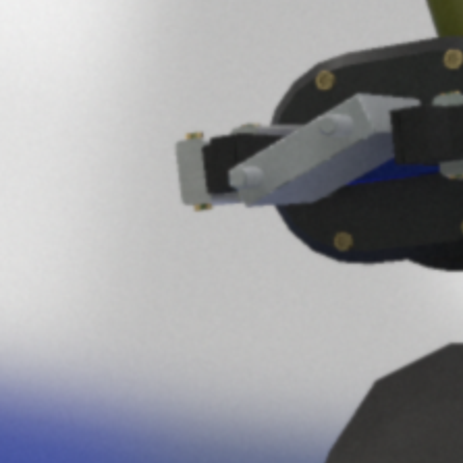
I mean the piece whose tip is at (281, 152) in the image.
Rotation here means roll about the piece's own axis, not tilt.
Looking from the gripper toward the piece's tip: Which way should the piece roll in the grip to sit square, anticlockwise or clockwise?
Anticlockwise
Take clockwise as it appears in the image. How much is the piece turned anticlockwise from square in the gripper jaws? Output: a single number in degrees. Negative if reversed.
20
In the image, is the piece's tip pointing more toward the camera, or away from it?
Toward
